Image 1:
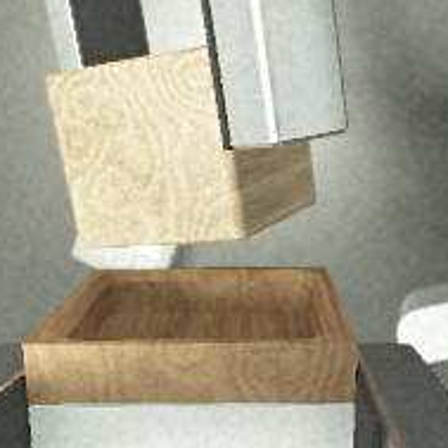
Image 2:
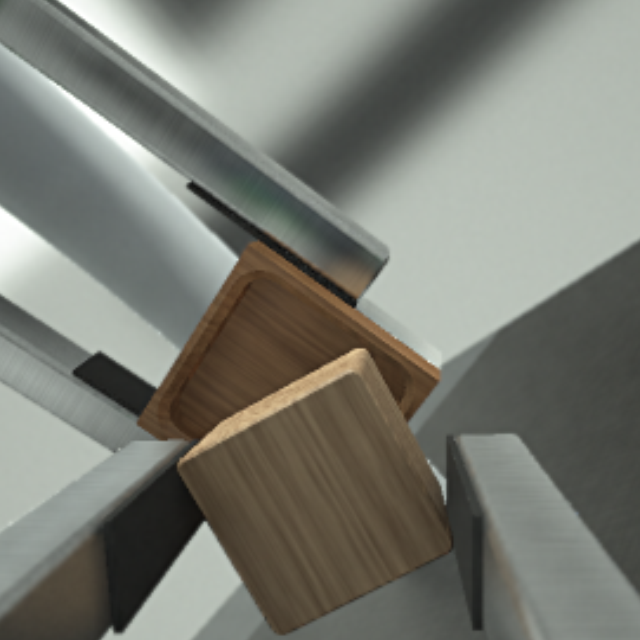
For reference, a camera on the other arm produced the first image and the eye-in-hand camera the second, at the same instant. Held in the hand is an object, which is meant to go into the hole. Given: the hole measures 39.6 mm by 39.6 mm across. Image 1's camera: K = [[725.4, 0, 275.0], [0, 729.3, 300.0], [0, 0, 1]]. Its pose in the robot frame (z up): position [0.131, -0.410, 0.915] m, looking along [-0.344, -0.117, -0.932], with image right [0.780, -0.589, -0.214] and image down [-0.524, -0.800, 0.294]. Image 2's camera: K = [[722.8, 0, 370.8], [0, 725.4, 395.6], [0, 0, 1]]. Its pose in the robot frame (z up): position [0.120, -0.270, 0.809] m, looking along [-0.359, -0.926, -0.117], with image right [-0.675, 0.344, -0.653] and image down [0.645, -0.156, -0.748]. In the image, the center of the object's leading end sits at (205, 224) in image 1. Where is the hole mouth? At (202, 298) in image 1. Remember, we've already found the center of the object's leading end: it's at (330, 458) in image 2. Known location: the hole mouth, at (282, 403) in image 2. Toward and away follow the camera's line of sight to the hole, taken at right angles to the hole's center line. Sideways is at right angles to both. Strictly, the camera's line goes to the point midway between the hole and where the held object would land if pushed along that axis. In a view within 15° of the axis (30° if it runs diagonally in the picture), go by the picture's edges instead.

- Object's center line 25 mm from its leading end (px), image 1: (181, 85)
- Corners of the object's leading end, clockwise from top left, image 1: (81, 249), (178, 212), (317, 202), (242, 241)
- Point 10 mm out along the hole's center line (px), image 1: (201, 240)
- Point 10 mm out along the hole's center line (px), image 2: (271, 418)
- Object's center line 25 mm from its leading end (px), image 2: (318, 498)
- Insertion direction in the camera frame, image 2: [0.11, -0.28, 0.95]
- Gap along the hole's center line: 10.2 mm
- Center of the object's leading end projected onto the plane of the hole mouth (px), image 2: (338, 440)
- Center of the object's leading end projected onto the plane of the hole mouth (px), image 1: (206, 278)
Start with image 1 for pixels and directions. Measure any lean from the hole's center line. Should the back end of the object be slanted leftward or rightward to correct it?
It should be slanted rightward.
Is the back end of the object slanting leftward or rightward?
It slants leftward.
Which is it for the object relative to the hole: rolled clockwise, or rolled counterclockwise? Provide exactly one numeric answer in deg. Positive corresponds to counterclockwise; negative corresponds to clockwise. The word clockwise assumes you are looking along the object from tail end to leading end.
-26.0
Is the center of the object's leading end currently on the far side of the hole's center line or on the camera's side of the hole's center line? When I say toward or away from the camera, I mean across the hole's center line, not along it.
Far side
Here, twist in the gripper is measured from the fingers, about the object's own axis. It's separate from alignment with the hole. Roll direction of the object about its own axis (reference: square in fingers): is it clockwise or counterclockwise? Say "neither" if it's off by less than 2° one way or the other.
Counterclockwise
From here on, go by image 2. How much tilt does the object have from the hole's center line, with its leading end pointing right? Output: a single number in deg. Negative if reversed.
-0.9
